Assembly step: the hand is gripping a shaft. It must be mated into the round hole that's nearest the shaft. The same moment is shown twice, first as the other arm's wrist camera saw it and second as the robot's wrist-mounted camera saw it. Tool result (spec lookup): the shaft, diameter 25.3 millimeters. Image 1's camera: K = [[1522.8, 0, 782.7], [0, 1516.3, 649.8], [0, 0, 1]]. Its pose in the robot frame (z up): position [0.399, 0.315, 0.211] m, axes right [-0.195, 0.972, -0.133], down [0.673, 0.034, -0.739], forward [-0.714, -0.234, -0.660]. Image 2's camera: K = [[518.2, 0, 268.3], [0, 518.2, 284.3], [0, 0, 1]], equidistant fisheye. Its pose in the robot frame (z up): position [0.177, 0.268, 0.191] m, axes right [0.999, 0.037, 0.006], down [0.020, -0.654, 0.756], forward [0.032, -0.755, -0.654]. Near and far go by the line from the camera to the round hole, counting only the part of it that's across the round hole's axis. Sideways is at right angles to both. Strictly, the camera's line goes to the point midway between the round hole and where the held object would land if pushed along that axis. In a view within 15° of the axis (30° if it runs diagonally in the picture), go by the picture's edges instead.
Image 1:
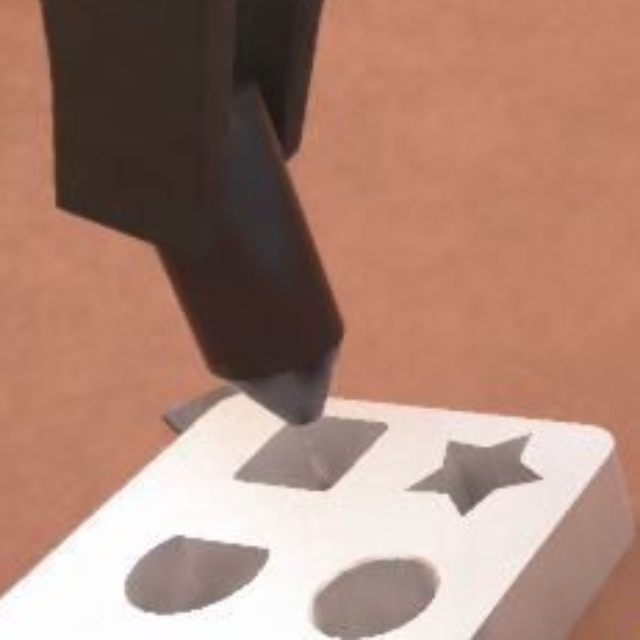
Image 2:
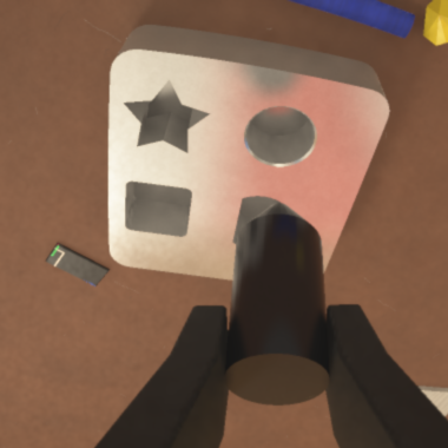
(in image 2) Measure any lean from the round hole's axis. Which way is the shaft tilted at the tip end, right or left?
Right
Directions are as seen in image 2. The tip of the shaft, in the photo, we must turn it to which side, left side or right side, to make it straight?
left
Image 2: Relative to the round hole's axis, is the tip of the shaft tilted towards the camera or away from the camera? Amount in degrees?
Towards, 1°
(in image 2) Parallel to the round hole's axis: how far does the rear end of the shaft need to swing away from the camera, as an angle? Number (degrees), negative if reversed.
-1
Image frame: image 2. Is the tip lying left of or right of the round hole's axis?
Left
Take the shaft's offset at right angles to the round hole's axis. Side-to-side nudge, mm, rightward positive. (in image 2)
1.4 mm
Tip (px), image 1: [304, 416]
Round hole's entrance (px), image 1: [373, 594]
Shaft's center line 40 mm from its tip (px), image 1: [224, 214]
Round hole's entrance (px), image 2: [280, 137]
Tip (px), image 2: [279, 211]
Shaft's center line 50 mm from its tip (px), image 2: [277, 345]
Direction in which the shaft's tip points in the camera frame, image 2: [0.02, -0.77, 0.64]
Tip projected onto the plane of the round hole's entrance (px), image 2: [276, 137]
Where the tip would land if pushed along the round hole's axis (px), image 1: [375, 590]
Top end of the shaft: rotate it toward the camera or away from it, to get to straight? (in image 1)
Toward
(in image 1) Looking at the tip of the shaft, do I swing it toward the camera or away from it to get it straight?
Away
